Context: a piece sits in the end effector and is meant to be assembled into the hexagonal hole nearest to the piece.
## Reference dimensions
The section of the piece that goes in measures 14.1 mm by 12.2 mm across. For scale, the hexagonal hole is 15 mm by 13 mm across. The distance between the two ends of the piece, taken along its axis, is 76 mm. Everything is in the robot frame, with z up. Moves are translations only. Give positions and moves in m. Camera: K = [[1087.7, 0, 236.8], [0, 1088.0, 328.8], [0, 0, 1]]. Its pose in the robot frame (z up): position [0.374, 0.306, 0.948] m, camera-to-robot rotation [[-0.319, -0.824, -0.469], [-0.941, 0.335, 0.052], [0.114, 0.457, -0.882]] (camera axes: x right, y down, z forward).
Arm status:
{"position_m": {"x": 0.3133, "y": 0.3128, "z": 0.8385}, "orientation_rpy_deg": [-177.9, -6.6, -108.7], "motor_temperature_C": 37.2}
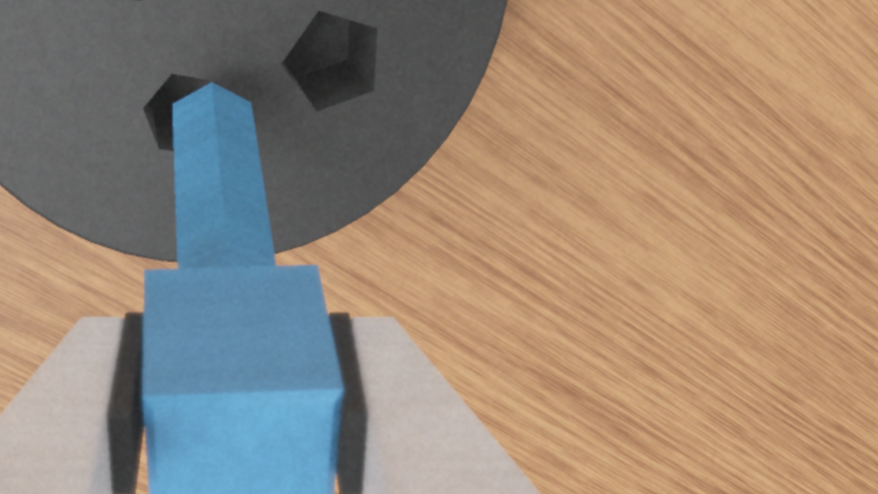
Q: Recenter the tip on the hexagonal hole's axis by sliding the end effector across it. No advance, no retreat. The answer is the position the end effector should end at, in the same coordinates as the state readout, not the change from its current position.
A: {"x": 0.3125, "y": 0.3163, "z": 0.8385}
